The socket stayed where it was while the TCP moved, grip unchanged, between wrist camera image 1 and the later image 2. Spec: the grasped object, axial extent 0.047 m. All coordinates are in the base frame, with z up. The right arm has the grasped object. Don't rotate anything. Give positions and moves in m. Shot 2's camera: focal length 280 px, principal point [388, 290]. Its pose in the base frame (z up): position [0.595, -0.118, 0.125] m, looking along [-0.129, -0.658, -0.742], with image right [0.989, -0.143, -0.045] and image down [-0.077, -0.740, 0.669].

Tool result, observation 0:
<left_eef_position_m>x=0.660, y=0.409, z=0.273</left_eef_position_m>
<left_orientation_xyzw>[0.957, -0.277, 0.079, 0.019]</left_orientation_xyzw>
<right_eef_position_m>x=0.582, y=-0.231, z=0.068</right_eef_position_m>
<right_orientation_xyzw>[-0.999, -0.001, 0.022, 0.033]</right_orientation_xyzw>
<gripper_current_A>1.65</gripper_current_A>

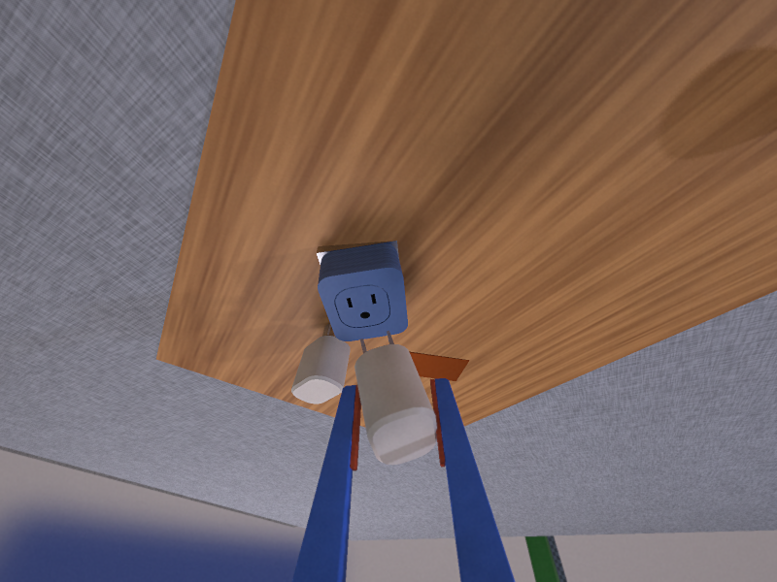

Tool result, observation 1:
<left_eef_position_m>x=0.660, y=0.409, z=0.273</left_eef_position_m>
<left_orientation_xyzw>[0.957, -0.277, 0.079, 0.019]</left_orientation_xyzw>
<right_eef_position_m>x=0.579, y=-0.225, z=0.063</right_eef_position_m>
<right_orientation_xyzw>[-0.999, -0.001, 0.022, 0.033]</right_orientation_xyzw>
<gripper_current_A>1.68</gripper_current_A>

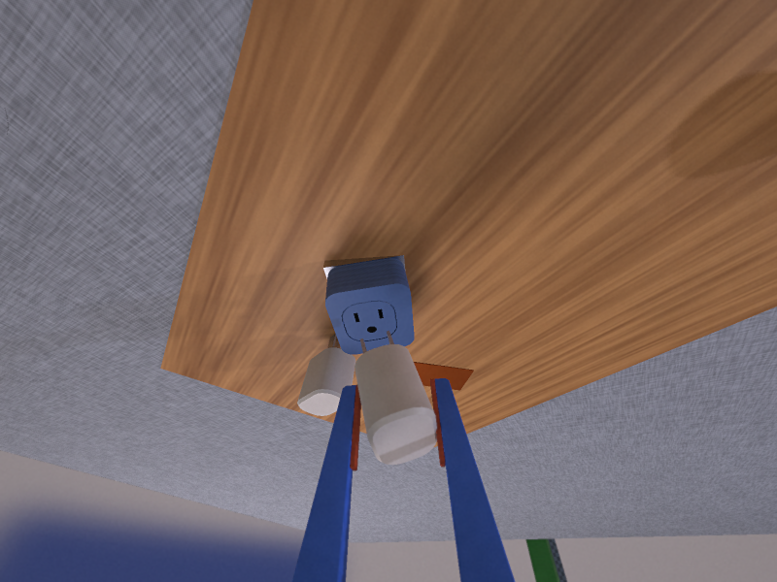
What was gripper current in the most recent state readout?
1.68 A

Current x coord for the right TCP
0.579 m

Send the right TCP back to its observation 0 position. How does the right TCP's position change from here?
x=0.003, y=-0.006, z=0.005
